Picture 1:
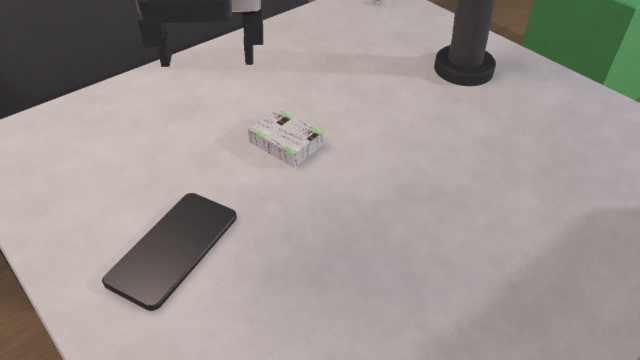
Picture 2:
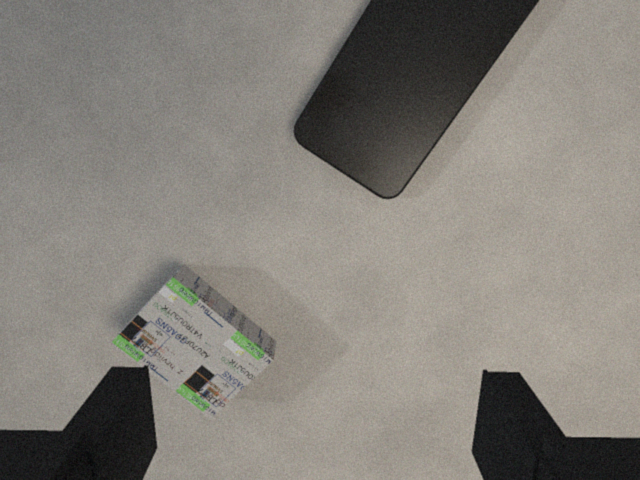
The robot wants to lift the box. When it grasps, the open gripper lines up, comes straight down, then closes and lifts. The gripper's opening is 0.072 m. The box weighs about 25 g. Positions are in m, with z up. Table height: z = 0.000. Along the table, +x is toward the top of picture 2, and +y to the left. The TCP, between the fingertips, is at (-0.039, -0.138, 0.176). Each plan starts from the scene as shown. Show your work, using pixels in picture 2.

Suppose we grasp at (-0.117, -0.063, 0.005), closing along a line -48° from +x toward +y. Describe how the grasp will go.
Open fingertips: (160, 370) and (239, 302)
Their height above the table: 0.005 m
Way in: clear.
The fingers overlap it by 0.017 m from their tips.
Width at the pads: 0.059 m
Once gripped, the pads press on it head-on.
Weight: about 25 g
Center of mass: (197, 342), 0.001 m horizontally from the middle of where it's gripped
The pads can hold that.
Answer: It's held firmly, and lifts cleanly.

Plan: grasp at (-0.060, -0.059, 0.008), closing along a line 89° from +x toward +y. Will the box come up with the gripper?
Open fingertips: (122, 252) and (245, 254)
Their height above the table: 0.008 m
Way in: clear.
The fingers overlap it by 0.014 m from their tips.
They only catch its edge, so the first finger pushes it aside.
Answer: No.

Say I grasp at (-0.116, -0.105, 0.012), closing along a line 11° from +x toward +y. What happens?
Open fingertips: (250, 288) and (277, 390)
Their height above the table: 0.012 m
Way in: clear.
The fingers overlap it by 0.010 m from their tips.
They meet a corner or a slope.
That's too steep for friction to hold.
Answer: It slips out as the fingers close.

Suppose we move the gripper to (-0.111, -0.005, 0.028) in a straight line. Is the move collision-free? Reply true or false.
Path of the gripper's tip: (315, 409) to (87, 348)
Height above the table: 0.176 m to 0.028 m
Nothing is in the way.
Answer: true

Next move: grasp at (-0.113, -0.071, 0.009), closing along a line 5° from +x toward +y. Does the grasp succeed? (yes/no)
Open fingertips: (200, 281) and (218, 384)
Their height above the table: 0.009 m
Way in: a finger hits the box at (176, 290).
Answer: no
